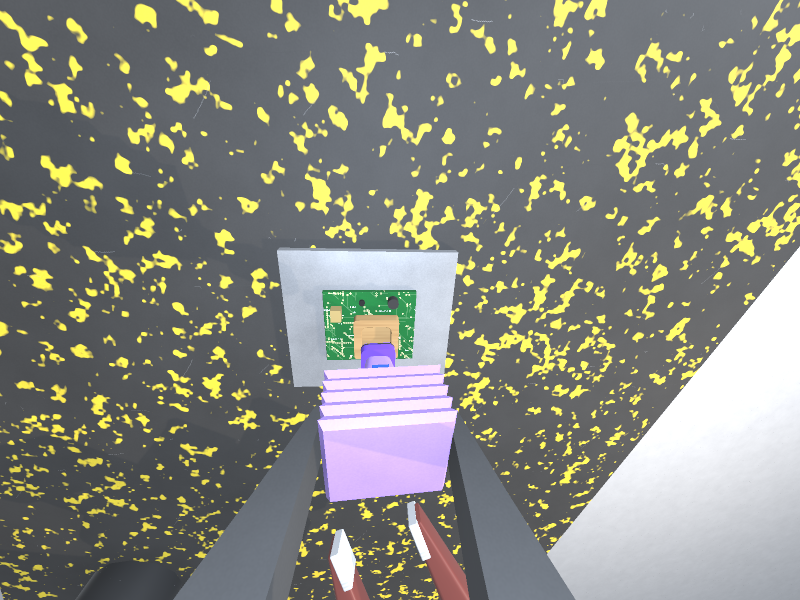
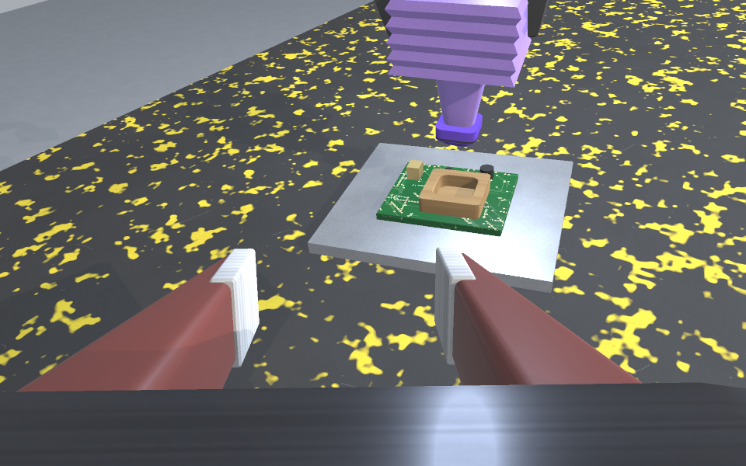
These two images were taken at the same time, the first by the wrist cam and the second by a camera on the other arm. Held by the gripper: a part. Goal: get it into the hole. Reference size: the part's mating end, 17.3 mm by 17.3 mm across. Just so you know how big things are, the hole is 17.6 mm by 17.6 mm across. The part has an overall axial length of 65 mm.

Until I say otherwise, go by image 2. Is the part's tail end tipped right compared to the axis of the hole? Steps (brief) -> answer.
Leading end at x=458, y=139
50 mm back along its center line: x=463, y=24
If it were straight, that would be at x=459, y=21
The difference has a component of 3.9 px right
At about 2.69 px/mm, that's 3.9 / 2.69 = 1.4 mm
Its tail end leans asin(1.4 / 50) = 2° that way, so its leading end points left
=> yes
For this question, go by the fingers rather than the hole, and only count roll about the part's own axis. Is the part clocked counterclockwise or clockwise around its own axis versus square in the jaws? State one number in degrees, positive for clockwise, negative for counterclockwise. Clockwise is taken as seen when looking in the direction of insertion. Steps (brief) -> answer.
Across its leading end, its midline runs from x=447, y=138 to x=469, y=141
Square in the fingers, that would run from x=447, y=138 to x=469, y=141
So it's rolled about 0°
=> 0
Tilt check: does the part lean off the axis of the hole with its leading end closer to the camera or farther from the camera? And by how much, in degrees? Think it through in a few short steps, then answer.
Leading end at x=458, y=139
50 mm back along its center line: x=463, y=24
If it were straight, that would be at x=459, y=21
The difference has a component of 3.1 px closer to the camera
At about 0.8 px/mm, that's 3.1 / 0.8 = 3.9 mm
Its tail end leans asin(3.9 / 50) = 4° that way, so its leading end points farther from the camera
=> 4 degrees farther
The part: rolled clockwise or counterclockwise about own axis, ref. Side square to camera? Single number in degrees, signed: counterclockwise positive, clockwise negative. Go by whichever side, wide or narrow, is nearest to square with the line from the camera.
-12
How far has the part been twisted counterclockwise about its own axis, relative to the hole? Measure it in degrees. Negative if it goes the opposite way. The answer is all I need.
0
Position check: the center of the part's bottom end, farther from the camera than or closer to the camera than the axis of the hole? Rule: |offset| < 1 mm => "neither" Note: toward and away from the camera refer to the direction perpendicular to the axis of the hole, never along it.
farther
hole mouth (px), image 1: x=376, y=340
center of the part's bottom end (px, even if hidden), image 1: x=377, y=352
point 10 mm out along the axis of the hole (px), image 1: x=376, y=349
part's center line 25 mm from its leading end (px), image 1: x=380, y=385
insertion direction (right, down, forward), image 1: [-0.08, -0.41, 0.91]
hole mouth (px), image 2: x=455, y=185
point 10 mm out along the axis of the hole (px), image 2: x=455, y=166
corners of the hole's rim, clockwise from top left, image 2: x=441, y=173, x=479, y=178, x=470, y=198, x=430, y=193
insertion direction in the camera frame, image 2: [0.08, 0.81, 0.58]
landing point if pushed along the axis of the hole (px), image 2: x=458, y=180
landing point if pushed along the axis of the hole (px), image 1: x=376, y=333
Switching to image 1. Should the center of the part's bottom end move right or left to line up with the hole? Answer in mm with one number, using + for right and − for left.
-0.2
